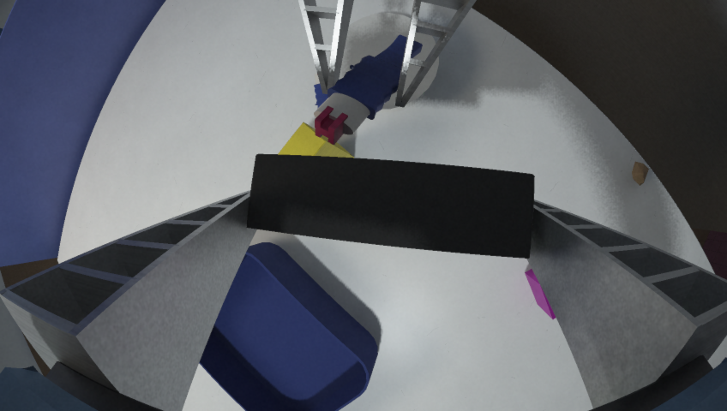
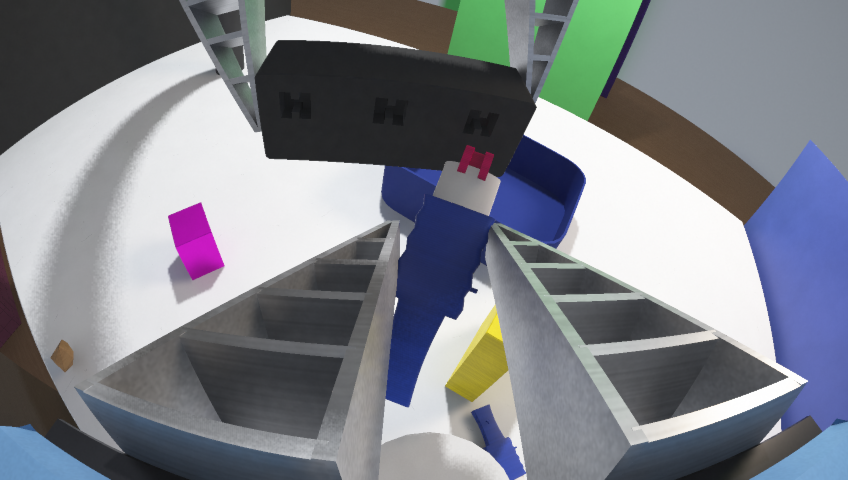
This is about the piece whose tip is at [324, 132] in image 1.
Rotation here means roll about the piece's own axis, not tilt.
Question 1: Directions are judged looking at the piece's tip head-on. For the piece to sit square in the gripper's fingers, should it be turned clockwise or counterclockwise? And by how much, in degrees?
2.8° counterclockwise
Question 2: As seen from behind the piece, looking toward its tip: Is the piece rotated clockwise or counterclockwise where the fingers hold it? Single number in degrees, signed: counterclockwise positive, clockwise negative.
2.8
